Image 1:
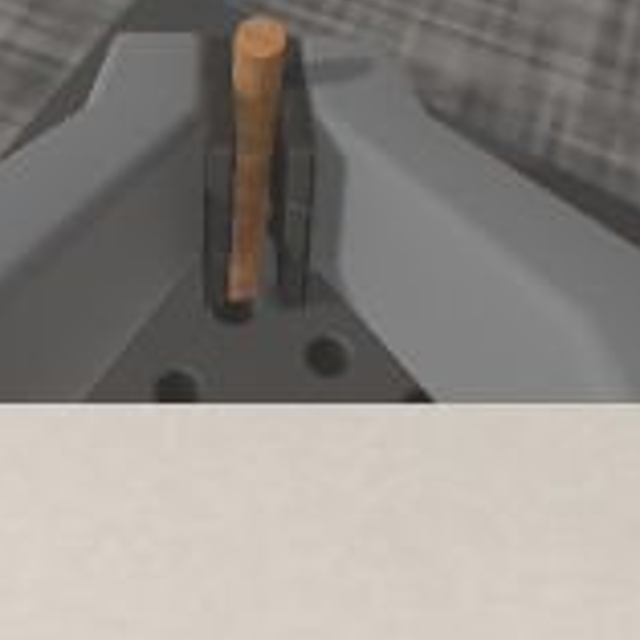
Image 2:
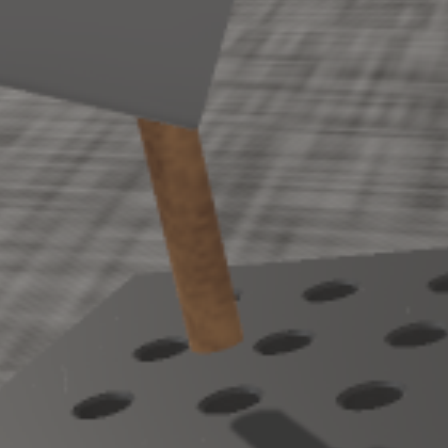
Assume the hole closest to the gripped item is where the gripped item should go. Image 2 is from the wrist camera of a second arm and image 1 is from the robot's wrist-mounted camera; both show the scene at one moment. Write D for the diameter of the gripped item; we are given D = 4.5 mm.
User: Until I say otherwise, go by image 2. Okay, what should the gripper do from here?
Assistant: It's lined up and straight, so guide it straight in.
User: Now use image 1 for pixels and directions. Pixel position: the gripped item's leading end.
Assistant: (236, 282)
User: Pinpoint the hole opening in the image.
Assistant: (235, 304)
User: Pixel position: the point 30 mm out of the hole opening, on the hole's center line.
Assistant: (249, 162)
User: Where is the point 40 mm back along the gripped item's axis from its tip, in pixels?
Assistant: (257, 71)
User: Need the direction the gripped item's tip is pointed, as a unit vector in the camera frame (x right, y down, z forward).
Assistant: [-0.11, 0.60, 0.79]
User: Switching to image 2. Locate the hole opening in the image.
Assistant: (230, 400)
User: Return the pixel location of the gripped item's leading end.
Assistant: (217, 342)
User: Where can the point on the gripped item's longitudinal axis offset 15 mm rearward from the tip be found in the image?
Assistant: (177, 168)
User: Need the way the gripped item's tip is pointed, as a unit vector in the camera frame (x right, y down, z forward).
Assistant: [0.25, 0.89, 0.39]
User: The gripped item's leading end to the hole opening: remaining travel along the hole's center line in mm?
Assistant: 5.3 mm
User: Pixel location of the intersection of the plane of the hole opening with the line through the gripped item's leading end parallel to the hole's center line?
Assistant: (230, 399)
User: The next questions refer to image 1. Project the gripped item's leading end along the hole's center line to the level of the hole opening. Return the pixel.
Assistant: (234, 304)
